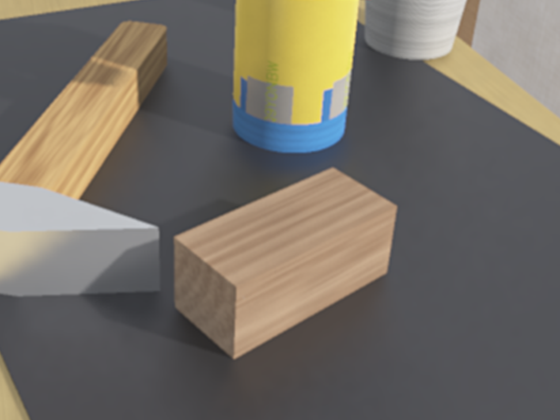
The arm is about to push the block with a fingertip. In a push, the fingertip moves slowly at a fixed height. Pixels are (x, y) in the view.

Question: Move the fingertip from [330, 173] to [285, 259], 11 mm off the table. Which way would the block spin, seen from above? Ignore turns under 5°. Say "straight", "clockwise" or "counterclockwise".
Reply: clockwise
